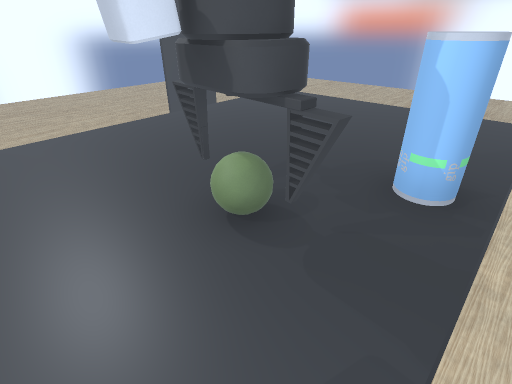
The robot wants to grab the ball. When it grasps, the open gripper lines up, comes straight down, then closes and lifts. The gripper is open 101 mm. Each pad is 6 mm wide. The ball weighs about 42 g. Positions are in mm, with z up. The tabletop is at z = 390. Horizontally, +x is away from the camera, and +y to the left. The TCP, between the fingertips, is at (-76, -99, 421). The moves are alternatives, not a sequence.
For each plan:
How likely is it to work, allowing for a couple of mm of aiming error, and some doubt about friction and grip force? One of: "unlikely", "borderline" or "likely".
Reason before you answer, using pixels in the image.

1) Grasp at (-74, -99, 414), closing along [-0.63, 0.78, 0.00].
Open fingertips: (187, 203) and (287, 168)
Their height above the table: 24 mm
Way in: clear.
The fingers overlap it by 27 mm from their tips.
Width at the pads: 51 mm
Once gripped, the pads press on it head-on.
Weight: about 42 g
Center of mass: (242, 183), 2 mm horizontally from the middle of where it's gripped
The pads can hold that.
Answer: likely

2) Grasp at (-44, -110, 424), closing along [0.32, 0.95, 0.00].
Open fingertips: (205, 152) and (312, 165)
Their height above the table: 34 mm
Way in: clear.
Between the pads: nothing. They close 7 mm to the side of it.
Answer: unlikely

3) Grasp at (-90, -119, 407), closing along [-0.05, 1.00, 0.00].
Open fingertips: (204, 202) and (330, 198)
Their height above the table: 17 mm
Way in: clear.
The fingers overlap it by 32 mm from their tips.
They meet a corner or a slope.
That's too steep for friction to hold.
Answer: unlikely

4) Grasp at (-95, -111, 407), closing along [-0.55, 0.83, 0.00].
Open fingertips: (198, 224) and (306, 187)
Their height above the table: 17 mm
Way in: clear.
The fingers overlap it by 25 mm from their tips.
They only catch its edge, so the first finger pushes it aside.
Answer: unlikely

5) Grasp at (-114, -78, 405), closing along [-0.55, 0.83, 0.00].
Open fingertips: (141, 243) and (268, 199)
Their height above the table: 15 mm
Way in: a finger hits the ball at (266, 170).
Answer: unlikely

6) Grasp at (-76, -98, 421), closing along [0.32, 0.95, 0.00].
Open fingertips: (186, 169) and (303, 185)
Their height above the table: 31 mm
Way in: clear.
The fingers overlap it by 20 mm from their tips.
Width at the pads: 49 mm
Once gripped, the pads press on it about 10° from head-on.
Weight: about 42 g
Center of mass: (242, 183), 0 mm horizontally from the middle of where it's gripped
The pads can hold that.
Answer: likely

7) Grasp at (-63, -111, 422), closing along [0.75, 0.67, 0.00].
Open fingertips: (222, 153) and (303, 189)
Their height above the table: 32 mm
Way in: clear.
The fingers overlap it by 14 mm from their tips.
They meet a corner or a slope.
That's too steep for friction to hold.
Answer: unlikely

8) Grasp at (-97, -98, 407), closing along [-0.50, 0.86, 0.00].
Open fingertips: (176, 223) and (293, 189)
Their height above the table: 17 mm
Way in: clear.
The fingers overlap it by 29 mm from their tips.
They only catch its edge, so the first finger pushes it aside.
Answer: unlikely
